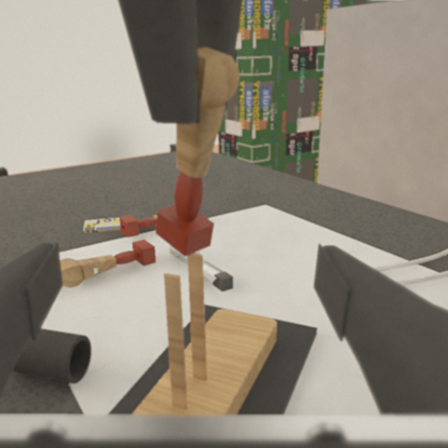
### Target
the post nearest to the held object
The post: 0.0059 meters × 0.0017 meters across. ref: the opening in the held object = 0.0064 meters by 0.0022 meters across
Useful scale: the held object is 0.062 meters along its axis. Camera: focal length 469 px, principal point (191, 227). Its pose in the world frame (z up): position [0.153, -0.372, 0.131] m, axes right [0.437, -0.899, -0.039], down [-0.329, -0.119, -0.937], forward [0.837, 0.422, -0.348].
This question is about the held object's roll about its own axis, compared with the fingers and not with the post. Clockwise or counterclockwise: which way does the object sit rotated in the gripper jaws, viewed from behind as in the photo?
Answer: Clockwise
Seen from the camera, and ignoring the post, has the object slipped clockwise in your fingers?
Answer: Yes
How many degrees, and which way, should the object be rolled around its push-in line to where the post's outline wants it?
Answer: 23° counterclockwise.
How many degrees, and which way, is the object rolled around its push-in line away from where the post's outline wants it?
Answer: 23° clockwise.
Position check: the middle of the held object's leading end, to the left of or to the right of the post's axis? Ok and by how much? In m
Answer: 0.0040 m left
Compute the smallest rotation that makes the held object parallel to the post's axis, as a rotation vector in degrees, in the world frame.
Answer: [-13, 7, 0]
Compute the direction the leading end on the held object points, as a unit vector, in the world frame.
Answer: [0.13, 0.23, -0.97]
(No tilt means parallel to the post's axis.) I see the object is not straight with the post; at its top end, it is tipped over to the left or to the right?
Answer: It is tipped to the right.
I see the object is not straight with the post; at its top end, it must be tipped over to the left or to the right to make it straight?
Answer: It must be tipped to the left.
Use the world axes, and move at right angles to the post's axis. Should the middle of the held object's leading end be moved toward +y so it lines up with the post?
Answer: no
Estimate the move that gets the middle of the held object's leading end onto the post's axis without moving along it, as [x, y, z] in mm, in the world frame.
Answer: [0.7, -4.1, 0.0]
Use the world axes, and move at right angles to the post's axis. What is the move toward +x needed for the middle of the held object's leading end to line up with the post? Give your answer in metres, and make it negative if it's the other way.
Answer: 0.0007
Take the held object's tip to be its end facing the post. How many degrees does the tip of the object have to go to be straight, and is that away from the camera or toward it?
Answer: 13°, toward the camera
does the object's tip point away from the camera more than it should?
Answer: yes
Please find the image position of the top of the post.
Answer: (195, 254)
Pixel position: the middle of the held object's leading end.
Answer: (182, 239)
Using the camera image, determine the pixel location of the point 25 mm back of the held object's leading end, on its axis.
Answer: (190, 175)
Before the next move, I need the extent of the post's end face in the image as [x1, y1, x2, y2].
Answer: [187, 253, 202, 256]
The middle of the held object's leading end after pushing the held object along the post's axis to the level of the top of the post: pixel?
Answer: (183, 253)
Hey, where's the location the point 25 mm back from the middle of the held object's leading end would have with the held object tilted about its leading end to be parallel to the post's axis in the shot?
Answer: (179, 169)
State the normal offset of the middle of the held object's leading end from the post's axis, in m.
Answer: 0.0042
